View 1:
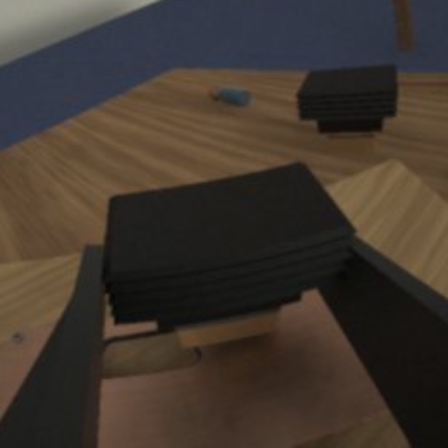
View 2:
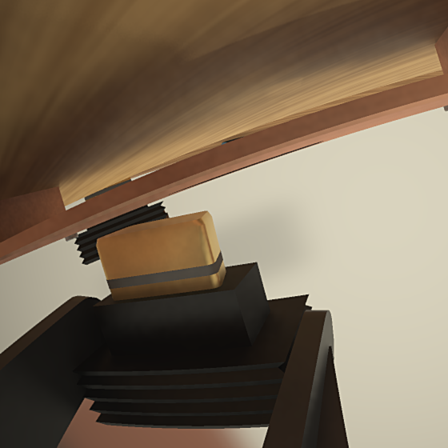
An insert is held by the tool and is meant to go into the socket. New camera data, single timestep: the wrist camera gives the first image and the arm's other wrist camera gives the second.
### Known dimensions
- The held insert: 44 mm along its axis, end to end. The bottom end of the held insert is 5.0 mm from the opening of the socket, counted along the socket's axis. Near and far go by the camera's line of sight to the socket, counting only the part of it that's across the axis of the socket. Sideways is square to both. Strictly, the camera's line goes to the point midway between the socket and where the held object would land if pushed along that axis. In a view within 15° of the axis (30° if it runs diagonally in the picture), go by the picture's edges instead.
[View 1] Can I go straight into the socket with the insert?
Not yet. Tilt the insert's rear end 7° left, pivoting on its leading end. Shift the insert 26 mm left and 4 mm away from the camera. Then guide it straight in.
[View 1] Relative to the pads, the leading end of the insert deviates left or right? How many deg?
Right, 9°
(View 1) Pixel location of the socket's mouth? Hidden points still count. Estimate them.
(144, 352)
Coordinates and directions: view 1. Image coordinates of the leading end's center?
(226, 325)
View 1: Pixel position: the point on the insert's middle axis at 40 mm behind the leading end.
(221, 225)
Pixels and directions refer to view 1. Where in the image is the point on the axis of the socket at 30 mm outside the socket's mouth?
(116, 293)
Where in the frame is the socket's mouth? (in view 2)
(249, 166)
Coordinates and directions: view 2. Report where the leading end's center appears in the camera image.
(155, 223)
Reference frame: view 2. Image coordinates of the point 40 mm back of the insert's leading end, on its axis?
(206, 378)
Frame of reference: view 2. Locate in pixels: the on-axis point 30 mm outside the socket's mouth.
(296, 299)
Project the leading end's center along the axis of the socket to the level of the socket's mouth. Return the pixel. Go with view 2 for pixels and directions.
(148, 203)
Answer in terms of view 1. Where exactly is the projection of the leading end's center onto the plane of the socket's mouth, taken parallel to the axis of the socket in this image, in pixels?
(228, 334)
